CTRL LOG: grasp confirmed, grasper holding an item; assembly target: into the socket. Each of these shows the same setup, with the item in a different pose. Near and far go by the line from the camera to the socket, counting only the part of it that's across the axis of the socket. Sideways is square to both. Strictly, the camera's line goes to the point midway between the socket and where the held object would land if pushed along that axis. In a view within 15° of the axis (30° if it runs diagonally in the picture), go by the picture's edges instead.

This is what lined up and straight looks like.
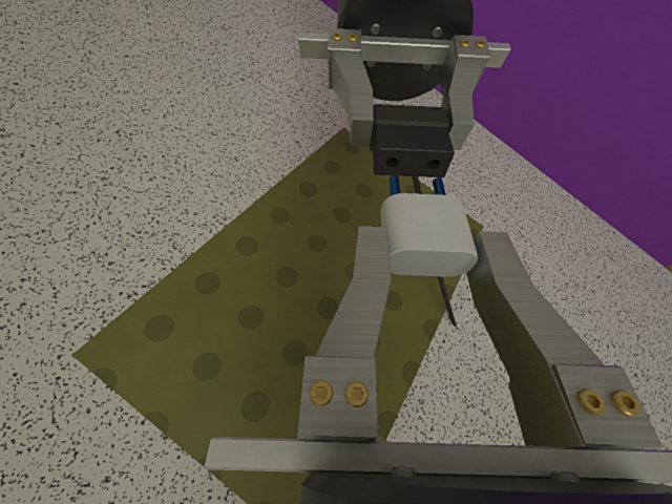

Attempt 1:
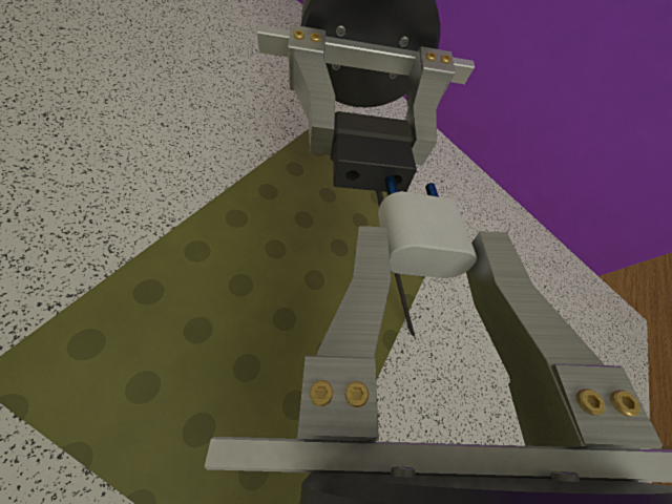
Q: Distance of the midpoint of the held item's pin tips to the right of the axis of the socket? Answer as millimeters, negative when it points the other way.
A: 14.9
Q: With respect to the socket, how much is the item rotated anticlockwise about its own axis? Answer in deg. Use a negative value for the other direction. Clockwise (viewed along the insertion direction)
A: -4.8
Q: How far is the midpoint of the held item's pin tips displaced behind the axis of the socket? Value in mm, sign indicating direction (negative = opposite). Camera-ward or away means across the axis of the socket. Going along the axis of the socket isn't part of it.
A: 6.3
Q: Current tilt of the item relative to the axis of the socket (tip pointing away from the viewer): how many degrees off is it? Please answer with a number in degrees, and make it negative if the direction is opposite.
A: 2.5
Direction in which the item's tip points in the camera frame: [-0.03, -0.79, 0.61]

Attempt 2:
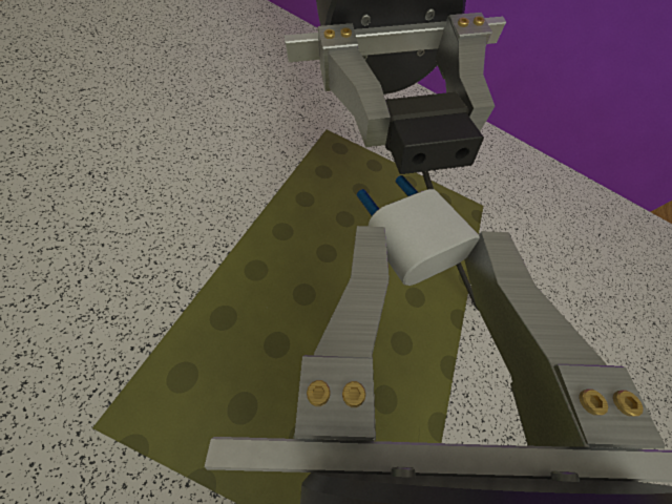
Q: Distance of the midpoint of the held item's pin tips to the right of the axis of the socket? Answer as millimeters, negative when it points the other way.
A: -27.3
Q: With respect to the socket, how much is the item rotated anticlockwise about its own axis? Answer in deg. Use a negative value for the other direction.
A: -0.8
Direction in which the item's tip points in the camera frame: [-0.44, -0.73, 0.52]

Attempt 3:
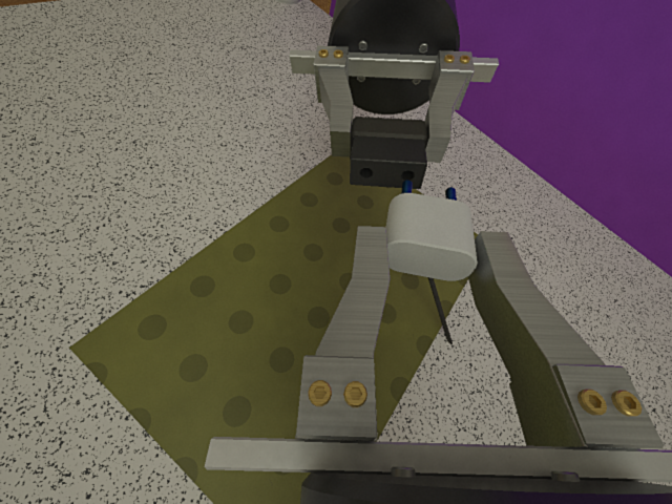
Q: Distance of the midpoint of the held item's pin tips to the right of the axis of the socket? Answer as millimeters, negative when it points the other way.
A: 18.1
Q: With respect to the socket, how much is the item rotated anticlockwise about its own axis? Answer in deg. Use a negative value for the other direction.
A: -2.0
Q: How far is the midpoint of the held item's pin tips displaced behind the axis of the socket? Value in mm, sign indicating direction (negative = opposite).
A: 4.2
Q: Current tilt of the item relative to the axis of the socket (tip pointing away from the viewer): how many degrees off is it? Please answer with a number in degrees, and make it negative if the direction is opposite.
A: 4.7
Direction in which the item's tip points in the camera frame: [0.20, -0.74, 0.65]

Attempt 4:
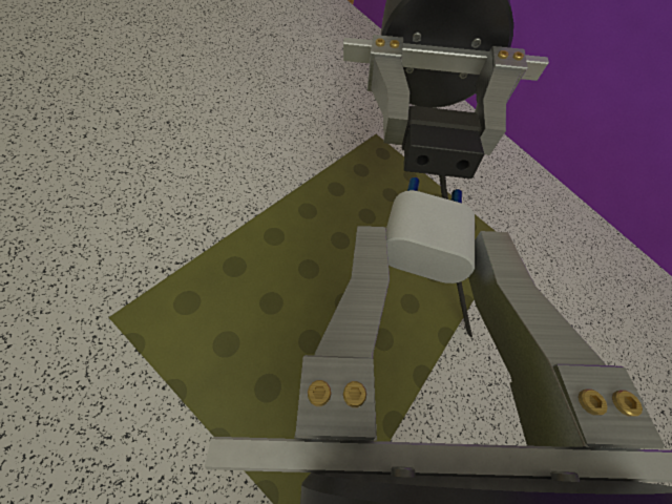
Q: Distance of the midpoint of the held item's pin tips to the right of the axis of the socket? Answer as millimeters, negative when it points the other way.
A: -3.8
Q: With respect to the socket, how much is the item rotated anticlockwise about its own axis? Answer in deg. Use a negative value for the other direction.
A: -3.9
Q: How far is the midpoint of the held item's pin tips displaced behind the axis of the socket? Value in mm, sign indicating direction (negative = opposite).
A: -1.6
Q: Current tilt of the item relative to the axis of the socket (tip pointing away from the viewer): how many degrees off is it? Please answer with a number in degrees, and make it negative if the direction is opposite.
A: 5.0
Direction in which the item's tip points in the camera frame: [0.28, -0.74, 0.62]

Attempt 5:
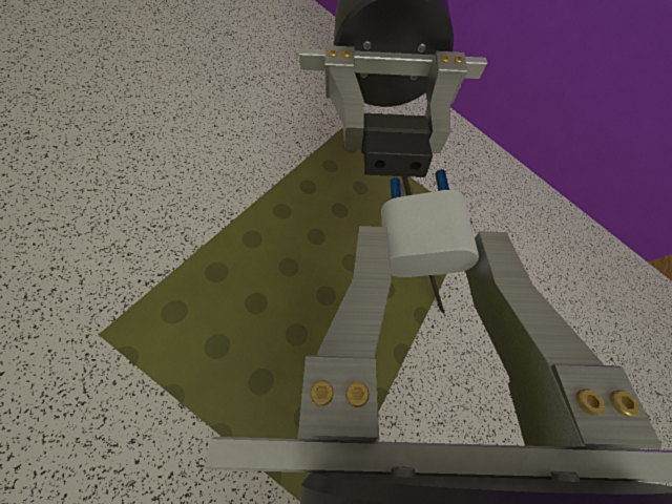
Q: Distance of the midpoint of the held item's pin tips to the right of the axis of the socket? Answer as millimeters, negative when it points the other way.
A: 8.2
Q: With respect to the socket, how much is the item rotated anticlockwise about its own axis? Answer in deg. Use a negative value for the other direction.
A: 17.9
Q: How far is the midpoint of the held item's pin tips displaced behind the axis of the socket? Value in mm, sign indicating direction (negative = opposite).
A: -15.3
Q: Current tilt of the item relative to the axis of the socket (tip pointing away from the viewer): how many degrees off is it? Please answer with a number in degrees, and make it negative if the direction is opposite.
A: -2.3
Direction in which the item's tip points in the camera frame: [0.03, -0.85, 0.53]

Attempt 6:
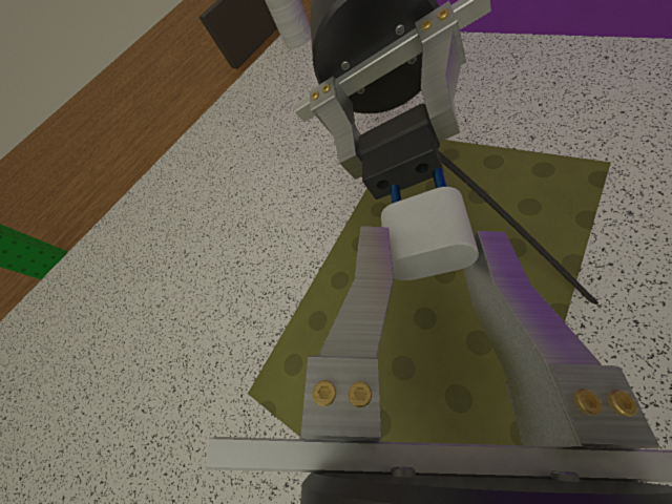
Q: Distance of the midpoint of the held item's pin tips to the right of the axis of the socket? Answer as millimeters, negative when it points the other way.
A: 5.5
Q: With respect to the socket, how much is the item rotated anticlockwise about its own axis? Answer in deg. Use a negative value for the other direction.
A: -2.4
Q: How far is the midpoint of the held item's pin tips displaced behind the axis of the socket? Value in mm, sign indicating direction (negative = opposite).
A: -1.8
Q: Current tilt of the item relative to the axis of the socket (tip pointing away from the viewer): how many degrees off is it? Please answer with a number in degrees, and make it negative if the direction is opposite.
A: 0.0
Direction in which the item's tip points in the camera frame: [0.02, -0.82, 0.58]

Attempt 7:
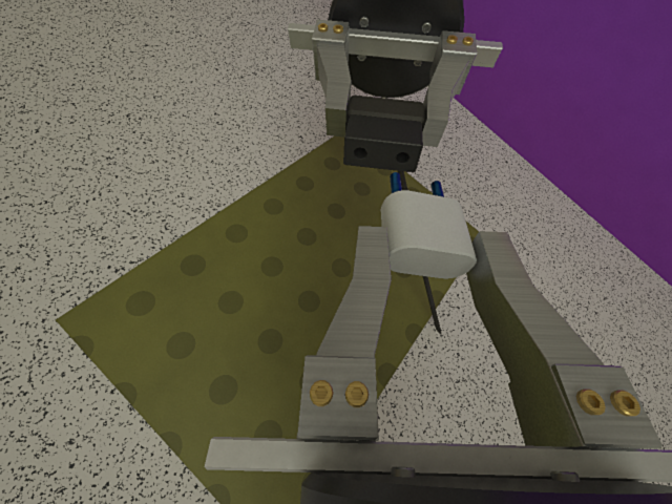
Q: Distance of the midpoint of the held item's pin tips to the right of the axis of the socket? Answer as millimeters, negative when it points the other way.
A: 15.1
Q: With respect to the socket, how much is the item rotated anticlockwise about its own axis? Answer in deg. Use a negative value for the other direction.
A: -10.5
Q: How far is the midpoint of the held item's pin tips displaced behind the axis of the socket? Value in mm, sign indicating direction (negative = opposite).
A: 5.4
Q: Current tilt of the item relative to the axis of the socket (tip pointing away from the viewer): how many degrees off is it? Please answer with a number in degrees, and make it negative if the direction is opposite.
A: -1.5
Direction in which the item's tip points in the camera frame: [0.02, -0.82, 0.58]
